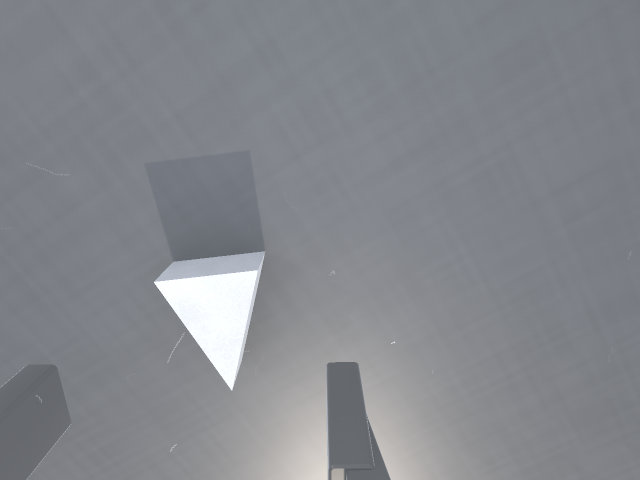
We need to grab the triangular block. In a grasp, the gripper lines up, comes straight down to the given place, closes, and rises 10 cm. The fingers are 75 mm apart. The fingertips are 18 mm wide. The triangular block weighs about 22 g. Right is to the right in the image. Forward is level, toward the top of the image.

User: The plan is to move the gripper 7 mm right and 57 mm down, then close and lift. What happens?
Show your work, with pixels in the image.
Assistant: Open fingertips: [164, 303] and [339, 301]
Their height above the table: 12 mm
Way in: clear.
The fingers overlap it by 10 mm from their tips.
Width at the pads: 35 mm
Once gripped, the pads press on it about 20° from head-on.
Weight: about 22 g
Center of mass: [221, 304], 2 mm horizontally from the middle of where it's gripped
The pads can hold that.
Answer: It's held firmly, and lifts cleanly.
